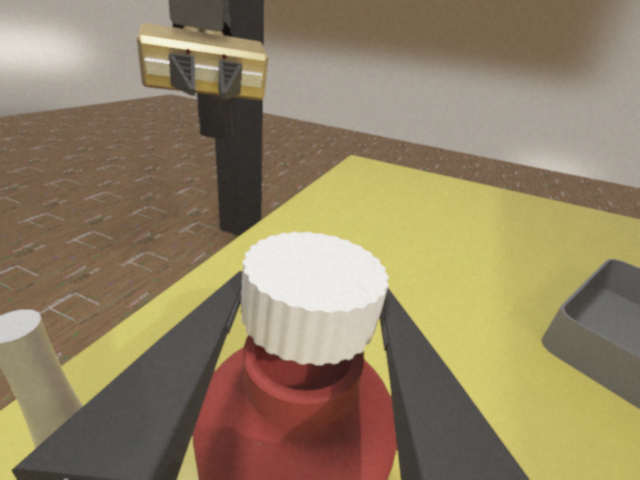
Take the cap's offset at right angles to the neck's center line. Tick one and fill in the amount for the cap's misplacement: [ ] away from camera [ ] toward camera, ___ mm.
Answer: Away from camera, 6.4 mm
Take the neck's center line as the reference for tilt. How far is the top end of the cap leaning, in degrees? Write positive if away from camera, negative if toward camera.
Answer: +4°
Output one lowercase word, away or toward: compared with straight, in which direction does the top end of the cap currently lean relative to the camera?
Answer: away
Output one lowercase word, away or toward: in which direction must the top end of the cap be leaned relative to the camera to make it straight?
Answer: toward
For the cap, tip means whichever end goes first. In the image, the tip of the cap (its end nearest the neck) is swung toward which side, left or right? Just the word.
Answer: left
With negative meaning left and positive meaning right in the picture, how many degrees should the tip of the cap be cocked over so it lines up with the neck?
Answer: 3°
